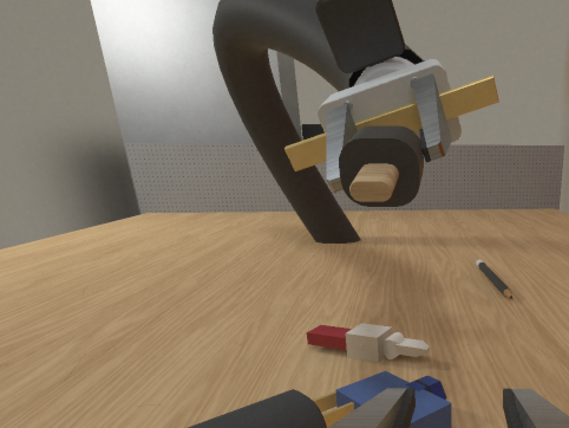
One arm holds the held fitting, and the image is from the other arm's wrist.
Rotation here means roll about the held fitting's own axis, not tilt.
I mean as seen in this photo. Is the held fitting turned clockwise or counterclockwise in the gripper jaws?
clockwise
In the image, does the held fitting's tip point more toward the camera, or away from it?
toward
